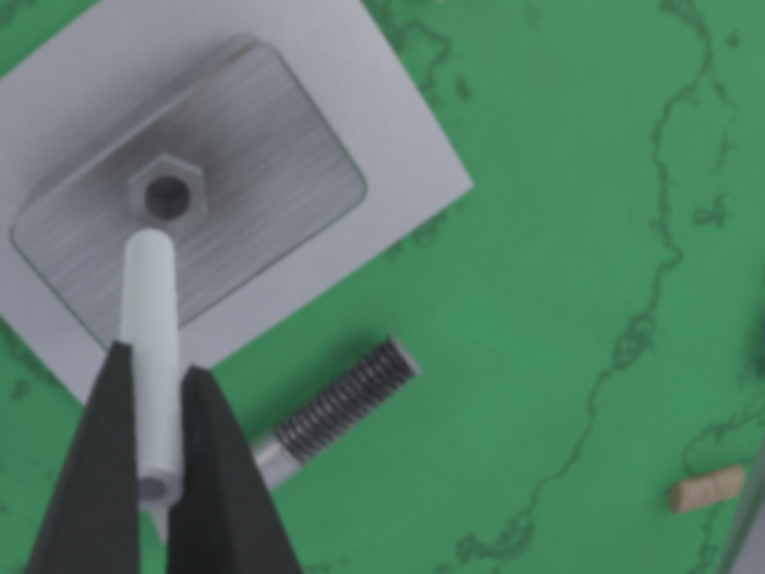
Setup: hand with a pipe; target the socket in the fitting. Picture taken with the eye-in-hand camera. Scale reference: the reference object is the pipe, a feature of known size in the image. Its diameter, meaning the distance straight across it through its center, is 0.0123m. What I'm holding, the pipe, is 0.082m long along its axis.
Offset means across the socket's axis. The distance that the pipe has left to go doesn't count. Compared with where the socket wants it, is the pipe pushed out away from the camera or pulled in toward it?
Pushed out
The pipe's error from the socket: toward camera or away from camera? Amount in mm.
Away from camera, 10.6 mm.
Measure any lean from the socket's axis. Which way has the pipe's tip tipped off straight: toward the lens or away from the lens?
Toward the lens, by 10°.
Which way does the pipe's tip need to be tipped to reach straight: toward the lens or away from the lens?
Away from the lens, by 10°.
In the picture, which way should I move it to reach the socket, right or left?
right
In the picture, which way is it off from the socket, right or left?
left
